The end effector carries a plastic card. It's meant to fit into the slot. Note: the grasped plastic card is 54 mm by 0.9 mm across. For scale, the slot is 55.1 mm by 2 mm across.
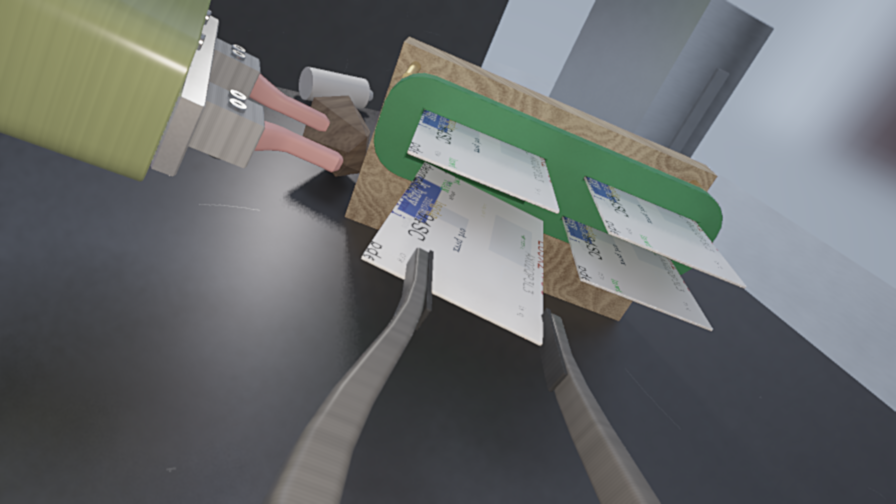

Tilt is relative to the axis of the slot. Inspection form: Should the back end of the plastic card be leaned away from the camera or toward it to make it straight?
The back end should be leaned 2° away from the camera.

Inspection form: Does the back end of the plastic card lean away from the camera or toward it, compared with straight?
The back end leans 2° toward the camera.

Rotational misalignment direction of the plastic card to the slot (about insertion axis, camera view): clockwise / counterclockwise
clockwise

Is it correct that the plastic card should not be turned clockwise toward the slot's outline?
Yes

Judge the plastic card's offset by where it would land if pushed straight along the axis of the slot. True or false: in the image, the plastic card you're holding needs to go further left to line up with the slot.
True

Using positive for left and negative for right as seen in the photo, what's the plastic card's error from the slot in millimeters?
-7.8 mm

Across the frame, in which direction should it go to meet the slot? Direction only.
left

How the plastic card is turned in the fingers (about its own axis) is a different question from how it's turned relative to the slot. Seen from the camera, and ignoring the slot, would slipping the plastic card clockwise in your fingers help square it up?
Yes

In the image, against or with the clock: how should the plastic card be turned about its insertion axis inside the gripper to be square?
with the clock

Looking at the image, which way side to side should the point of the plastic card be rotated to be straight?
Left
